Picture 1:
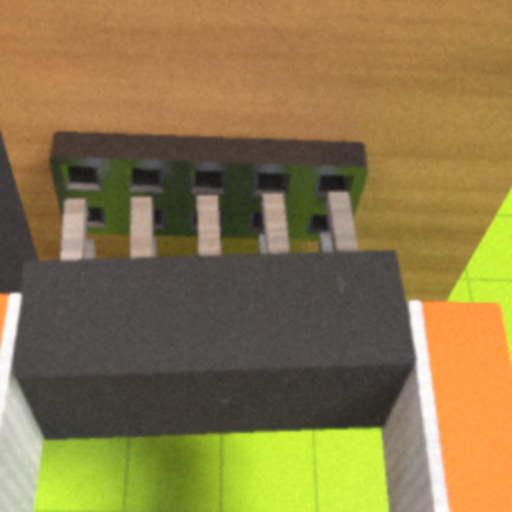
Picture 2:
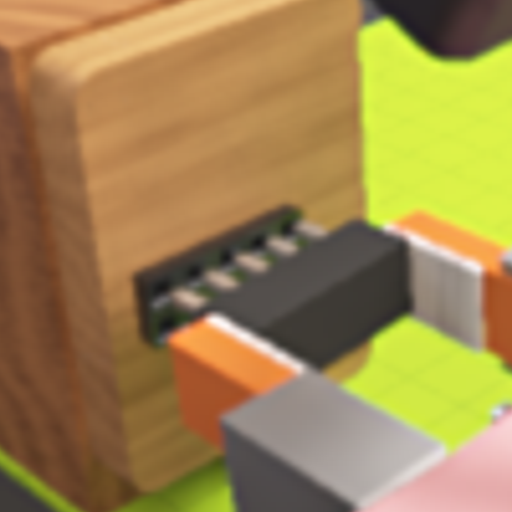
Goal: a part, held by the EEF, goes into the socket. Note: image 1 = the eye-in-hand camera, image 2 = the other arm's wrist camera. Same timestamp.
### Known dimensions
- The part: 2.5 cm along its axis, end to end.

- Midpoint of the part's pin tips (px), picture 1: [207, 222]

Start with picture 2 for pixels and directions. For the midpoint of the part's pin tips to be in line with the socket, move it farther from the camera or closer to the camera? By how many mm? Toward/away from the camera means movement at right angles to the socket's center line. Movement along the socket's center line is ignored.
Farther, 0.7 mm
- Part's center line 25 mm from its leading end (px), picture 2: [337, 321]
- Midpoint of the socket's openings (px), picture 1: [207, 202]

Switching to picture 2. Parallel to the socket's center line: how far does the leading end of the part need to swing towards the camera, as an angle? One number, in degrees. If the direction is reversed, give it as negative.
-1

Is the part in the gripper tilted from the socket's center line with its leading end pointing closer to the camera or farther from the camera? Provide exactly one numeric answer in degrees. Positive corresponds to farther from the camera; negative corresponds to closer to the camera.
-1
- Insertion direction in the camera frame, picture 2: [-0.70, -0.38, 0.61]

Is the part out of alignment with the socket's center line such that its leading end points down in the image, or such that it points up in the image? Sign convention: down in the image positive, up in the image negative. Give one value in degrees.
3

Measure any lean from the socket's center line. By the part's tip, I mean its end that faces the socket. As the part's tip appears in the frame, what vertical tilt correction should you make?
Tip tilted up
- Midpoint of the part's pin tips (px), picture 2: [244, 280]
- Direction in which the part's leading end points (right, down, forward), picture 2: [-0.74, -0.33, 0.59]
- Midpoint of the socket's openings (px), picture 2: [230, 278]

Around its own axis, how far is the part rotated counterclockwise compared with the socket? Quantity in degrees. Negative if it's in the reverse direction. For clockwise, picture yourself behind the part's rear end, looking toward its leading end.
1

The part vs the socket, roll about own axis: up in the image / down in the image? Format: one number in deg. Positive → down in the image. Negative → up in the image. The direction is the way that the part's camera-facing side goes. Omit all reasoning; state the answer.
1
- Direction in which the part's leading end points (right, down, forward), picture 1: [-0.04, -0.86, 0.51]
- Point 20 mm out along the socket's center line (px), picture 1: [204, 336]
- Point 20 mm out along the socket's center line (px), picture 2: [299, 314]
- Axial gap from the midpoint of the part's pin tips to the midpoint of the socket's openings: 4.1 mm
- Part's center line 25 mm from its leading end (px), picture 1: [216, 401]
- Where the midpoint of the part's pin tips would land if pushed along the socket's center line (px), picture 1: [207, 197]
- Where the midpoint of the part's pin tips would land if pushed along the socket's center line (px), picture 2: [230, 273]

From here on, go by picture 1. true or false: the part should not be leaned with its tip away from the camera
true
